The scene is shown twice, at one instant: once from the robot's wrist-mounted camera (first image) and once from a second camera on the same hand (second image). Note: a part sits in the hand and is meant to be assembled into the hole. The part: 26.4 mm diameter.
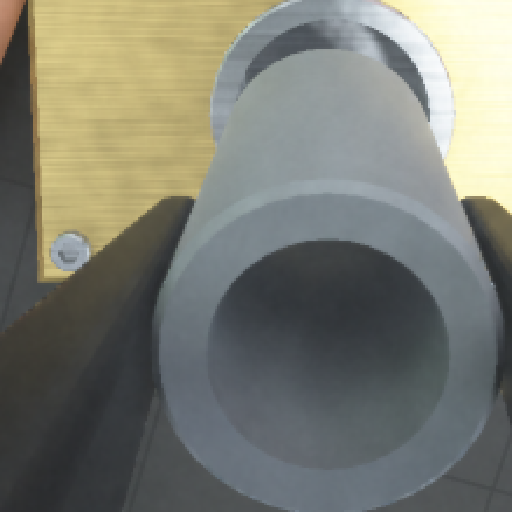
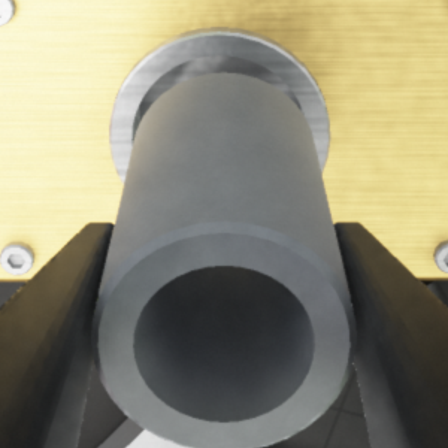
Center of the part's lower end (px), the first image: (327, 151)
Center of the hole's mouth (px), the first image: (332, 115)
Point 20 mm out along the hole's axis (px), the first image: (333, 161)
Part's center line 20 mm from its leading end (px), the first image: (327, 211)
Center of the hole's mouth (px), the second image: (219, 139)
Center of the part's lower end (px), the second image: (223, 160)
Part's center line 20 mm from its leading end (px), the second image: (223, 222)
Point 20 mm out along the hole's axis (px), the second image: (219, 194)
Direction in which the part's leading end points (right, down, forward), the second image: [0.00, -0.33, 0.94]
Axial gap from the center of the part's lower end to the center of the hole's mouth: 12 mm
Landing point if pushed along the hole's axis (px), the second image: (223, 131)
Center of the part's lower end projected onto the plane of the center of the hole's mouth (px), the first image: (327, 125)
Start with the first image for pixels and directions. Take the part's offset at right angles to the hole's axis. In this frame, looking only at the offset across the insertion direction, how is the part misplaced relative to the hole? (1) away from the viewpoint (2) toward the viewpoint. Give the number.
1
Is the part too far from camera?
Yes
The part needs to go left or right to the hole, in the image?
Right
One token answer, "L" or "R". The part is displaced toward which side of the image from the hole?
L
